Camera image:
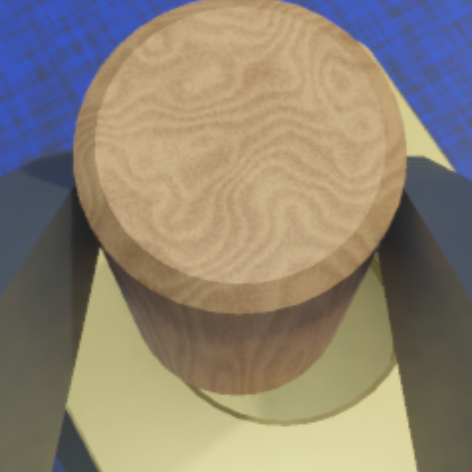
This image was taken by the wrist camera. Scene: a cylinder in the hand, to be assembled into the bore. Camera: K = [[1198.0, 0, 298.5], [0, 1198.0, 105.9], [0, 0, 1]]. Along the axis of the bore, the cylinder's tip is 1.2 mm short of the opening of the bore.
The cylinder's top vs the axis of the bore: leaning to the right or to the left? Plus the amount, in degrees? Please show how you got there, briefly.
Lower end at (238,288)
50 mm back along its center line: (240,181)
If it were straight, that would be at (229,138)
The difference has a component of 11.3 px to the right
At about 10.9 px/mm, that's 11.3 / 10.9 = 1.0 mm
Its top leans asin(1.0 / 50) = 1° that way, so its lower end points to the left
So: right, 1°
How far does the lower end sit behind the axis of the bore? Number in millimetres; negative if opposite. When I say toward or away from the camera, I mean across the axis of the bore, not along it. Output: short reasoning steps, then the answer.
Lower end at (238,288), bore at (283,289)
Gap along the axis ≈ 1.2 mm
Pushed straight in, it lands at (238,291)
Its miss has a component of 1.3 px toward the viewer
Scale that way ≈ 7.4 px/mm
Offset = 1.3 / 7.4 = 0.2 mm
So: -0.2
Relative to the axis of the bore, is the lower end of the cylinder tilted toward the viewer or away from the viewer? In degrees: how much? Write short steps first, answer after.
If it were straight, the cylinder would be seen about 16° from end-on
It's seen about 11° from end-on
Its top leans 16 - 11 = 5° toward the viewer, so its lower end points away from the viewer
So: away, 5°
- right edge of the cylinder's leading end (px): (329,288)
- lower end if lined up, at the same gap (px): (283,287)
